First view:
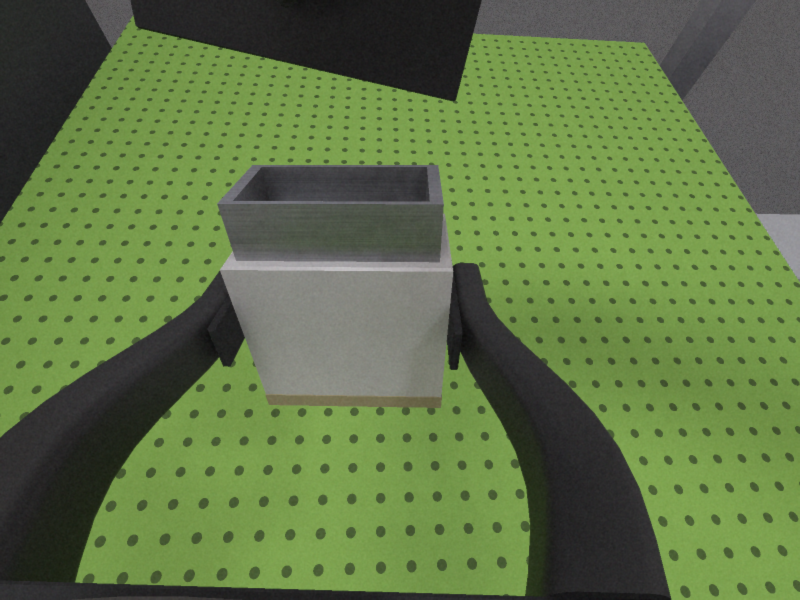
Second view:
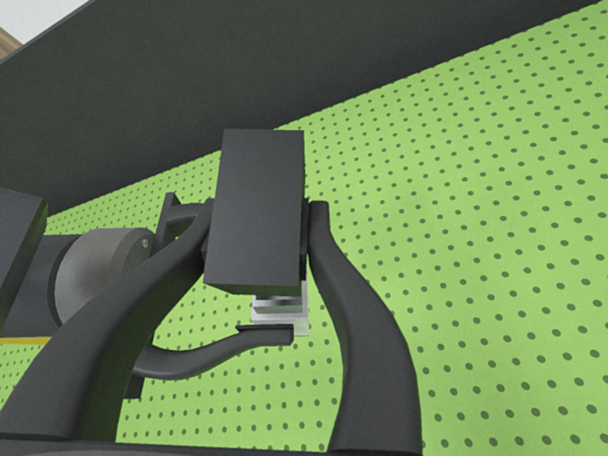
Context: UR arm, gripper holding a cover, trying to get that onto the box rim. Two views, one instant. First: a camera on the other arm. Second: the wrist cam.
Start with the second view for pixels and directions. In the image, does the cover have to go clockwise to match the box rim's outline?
No.
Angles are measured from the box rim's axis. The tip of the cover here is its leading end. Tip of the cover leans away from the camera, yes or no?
Yes
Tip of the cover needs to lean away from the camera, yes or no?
No
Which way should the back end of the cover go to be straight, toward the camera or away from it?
Away from the camera, by 11.0°.
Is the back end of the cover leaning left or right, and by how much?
Left, 2.9°
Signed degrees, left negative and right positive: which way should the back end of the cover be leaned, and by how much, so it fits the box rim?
+2.9°
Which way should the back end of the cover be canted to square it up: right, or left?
It should be canted right.
